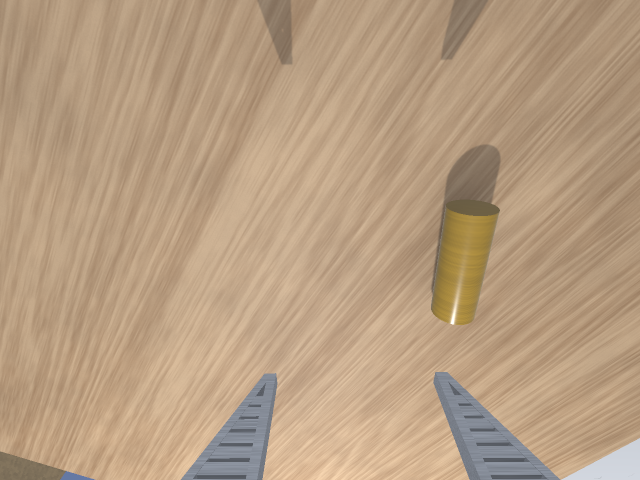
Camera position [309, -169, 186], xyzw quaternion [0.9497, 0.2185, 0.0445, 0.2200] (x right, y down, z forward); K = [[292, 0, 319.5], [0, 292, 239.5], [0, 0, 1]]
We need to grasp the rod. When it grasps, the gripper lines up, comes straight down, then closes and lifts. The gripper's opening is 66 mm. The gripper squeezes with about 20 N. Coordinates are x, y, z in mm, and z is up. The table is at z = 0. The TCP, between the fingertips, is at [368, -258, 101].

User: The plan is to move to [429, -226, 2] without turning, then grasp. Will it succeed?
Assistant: Yes.

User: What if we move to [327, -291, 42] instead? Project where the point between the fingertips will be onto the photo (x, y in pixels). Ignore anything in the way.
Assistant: [262, 309]

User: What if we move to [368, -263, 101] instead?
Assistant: [349, 384]
